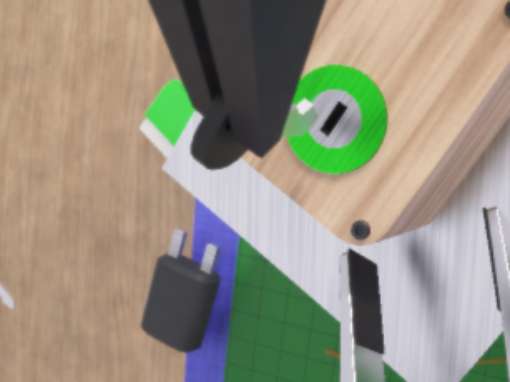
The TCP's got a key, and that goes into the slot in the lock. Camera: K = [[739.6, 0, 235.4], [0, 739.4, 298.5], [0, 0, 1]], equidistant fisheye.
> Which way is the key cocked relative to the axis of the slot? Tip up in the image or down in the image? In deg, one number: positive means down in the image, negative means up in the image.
-1

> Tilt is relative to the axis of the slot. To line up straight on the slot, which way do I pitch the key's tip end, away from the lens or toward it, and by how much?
Toward the lens, 6°

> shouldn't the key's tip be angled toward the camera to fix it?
yes

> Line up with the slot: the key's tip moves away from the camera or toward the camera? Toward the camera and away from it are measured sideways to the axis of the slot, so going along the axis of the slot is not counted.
toward

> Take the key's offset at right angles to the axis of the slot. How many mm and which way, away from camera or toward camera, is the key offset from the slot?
1.2 mm away from the camera.
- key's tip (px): (311, 117)
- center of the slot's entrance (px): (333, 118)
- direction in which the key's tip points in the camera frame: [0.40, -0.22, 0.89]
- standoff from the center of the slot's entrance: 10.4 mm
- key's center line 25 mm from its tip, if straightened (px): (261, 112)
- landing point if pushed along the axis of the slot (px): (328, 119)
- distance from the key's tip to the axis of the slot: 1.3 mm
